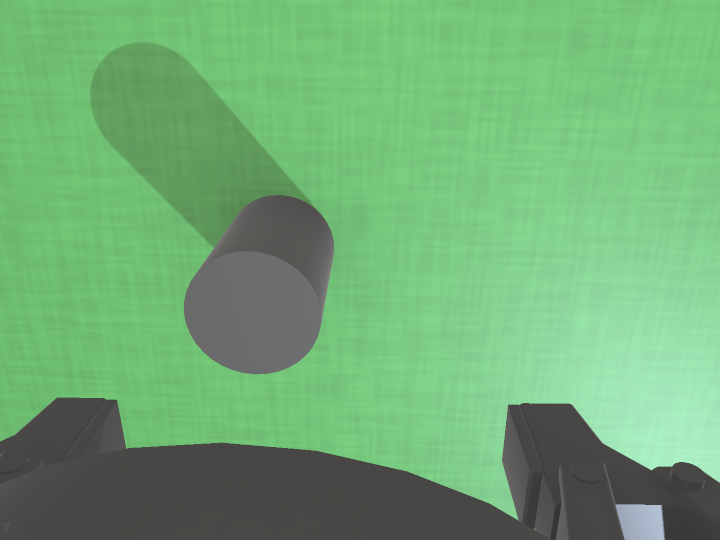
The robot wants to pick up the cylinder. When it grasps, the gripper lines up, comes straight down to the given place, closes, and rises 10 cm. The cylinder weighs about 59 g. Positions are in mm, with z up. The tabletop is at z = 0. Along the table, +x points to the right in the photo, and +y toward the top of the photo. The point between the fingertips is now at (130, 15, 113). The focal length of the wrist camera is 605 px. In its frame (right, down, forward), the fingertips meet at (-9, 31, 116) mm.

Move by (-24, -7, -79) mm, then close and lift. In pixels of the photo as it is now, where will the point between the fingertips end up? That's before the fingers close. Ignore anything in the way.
(262, 288)

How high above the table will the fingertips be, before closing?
33 mm

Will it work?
Yes.

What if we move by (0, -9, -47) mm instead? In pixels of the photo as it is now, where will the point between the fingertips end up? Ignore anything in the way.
(330, 345)

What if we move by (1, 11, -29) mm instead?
(329, 311)

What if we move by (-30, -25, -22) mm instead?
(202, 454)

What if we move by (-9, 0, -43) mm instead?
(292, 323)

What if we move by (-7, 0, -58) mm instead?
(308, 298)

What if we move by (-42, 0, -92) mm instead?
(214, 253)

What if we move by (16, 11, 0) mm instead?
(395, 381)
